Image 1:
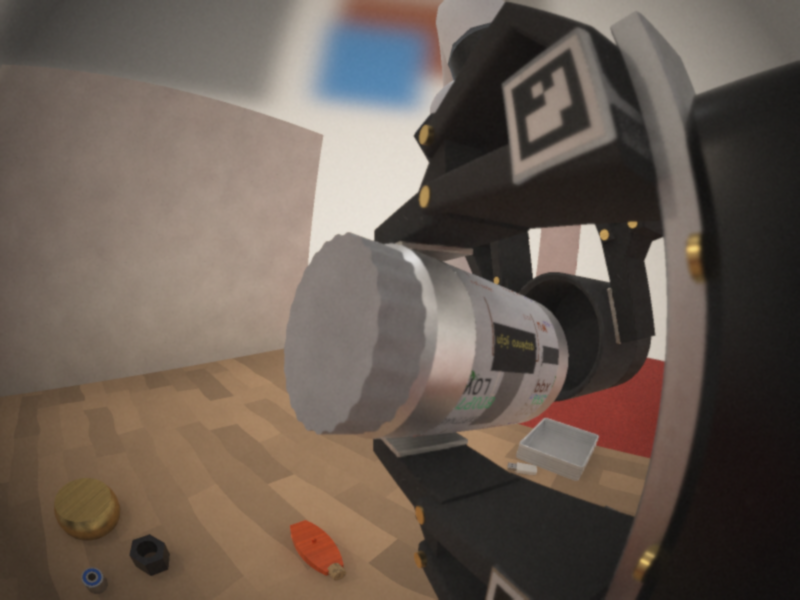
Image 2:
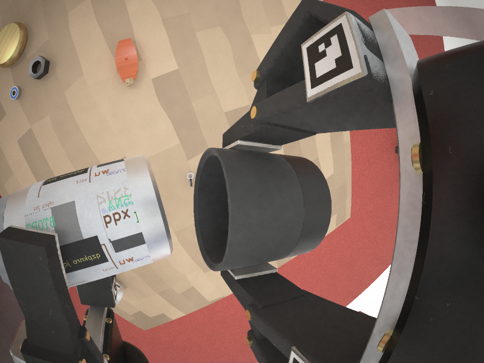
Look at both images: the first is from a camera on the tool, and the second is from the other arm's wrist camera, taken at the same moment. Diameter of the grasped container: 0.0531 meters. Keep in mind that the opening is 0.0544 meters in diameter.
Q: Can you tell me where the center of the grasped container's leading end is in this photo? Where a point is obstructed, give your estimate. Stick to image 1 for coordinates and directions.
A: [512, 360]

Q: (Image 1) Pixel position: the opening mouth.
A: [548, 336]

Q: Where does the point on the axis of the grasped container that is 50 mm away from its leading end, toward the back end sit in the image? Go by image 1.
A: [428, 348]

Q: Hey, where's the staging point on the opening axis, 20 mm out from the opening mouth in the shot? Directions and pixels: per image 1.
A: [519, 337]

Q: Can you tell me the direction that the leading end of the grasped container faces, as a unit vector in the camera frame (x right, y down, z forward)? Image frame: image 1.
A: [0.76, 0.20, 0.61]

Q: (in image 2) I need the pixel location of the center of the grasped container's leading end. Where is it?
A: [156, 205]

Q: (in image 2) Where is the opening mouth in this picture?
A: [206, 209]

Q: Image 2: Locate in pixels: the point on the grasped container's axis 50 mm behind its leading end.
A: [67, 230]

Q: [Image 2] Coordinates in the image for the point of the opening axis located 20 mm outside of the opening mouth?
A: [166, 210]

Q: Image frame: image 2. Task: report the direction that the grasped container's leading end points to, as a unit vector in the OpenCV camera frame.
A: [0.82, -0.24, 0.52]

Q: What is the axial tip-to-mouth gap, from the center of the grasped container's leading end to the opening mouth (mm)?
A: 24 mm

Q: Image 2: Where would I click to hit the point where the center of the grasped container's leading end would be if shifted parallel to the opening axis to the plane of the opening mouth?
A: [201, 204]

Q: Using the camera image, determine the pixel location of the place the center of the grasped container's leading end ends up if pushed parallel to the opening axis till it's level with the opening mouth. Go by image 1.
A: [548, 357]

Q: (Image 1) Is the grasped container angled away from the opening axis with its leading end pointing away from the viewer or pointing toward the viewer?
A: away

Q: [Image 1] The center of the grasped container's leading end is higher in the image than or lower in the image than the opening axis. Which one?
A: lower

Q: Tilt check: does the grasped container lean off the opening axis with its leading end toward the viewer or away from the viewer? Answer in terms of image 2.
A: away
